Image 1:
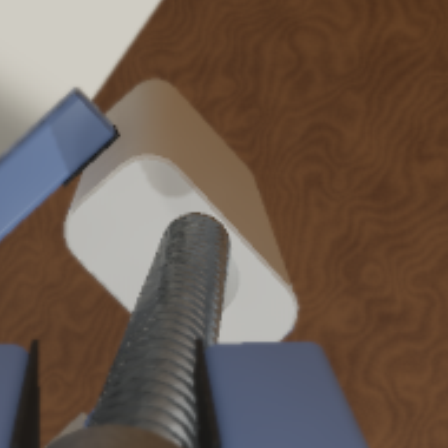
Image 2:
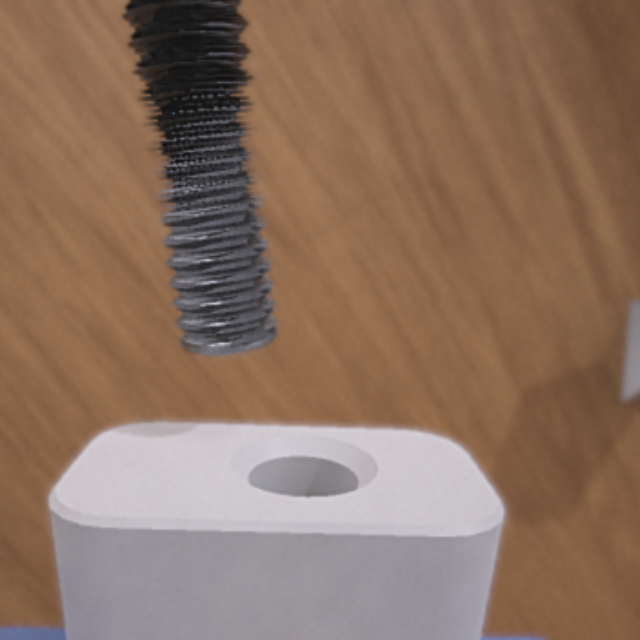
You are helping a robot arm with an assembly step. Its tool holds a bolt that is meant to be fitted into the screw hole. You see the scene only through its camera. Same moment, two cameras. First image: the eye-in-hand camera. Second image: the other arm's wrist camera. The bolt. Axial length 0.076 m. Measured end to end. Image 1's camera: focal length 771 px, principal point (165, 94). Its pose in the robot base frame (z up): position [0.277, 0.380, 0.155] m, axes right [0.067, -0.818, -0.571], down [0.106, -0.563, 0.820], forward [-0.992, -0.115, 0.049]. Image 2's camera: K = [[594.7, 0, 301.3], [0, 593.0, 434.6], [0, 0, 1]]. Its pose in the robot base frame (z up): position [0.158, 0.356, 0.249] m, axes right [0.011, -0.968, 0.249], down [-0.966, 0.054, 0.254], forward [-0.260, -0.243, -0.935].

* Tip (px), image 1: (197, 244)
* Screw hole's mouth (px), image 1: (195, 279)
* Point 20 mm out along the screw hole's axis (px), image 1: (199, 333)
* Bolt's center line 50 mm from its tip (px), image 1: (152, 409)
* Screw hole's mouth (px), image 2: (304, 462)
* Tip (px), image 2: (229, 341)
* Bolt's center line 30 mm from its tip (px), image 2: (189, 39)
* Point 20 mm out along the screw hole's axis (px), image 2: (312, 282)
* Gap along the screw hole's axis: 11.9 mm
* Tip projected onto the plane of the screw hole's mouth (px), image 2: (229, 434)
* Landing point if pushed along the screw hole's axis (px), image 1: (194, 218)
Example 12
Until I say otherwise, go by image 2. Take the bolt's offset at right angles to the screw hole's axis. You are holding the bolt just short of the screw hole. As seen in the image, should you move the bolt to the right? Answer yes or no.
Yes
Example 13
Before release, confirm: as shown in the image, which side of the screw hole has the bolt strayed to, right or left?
Left
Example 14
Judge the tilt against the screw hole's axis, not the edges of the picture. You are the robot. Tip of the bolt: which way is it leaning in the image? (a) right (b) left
a
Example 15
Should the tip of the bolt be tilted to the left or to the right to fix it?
The tip should be tilted to the left.
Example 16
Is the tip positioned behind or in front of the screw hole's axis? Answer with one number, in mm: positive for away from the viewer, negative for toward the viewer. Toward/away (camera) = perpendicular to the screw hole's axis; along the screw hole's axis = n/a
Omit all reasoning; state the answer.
8.2
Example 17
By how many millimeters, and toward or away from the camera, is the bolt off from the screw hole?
8.2 mm away from the camera.
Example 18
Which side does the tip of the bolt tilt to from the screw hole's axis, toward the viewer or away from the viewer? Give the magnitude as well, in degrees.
Away, 4°
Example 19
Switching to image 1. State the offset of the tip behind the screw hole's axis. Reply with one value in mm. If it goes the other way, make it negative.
-12.1
